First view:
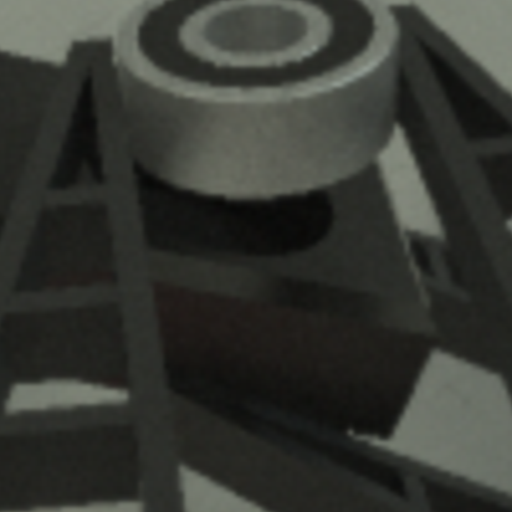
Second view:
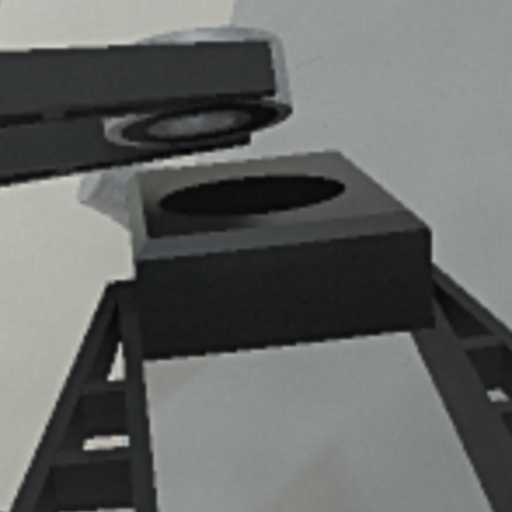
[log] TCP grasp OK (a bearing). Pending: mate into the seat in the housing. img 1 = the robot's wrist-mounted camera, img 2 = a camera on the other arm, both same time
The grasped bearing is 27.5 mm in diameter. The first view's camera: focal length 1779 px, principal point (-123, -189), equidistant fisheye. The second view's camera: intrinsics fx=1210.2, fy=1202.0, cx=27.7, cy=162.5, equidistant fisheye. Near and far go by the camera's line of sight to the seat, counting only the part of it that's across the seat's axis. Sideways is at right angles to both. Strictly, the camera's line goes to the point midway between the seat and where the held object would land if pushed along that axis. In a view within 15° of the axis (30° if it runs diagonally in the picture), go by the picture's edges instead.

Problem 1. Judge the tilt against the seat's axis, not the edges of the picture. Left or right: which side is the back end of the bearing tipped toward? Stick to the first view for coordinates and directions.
Left

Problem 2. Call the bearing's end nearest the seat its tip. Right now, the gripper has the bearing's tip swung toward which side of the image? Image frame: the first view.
Right

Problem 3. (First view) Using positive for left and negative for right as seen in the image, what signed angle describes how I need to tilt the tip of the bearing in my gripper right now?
19.4°

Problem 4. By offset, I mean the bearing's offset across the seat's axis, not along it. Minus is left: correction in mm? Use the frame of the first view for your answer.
-2.7 mm

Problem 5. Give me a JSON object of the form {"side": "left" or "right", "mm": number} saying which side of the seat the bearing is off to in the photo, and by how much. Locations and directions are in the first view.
{"side": "right", "mm": 2.7}

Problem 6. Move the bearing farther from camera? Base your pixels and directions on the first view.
Yes

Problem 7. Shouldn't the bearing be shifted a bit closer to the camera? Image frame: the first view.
No

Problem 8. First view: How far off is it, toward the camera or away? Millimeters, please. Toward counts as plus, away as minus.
+6.3 mm
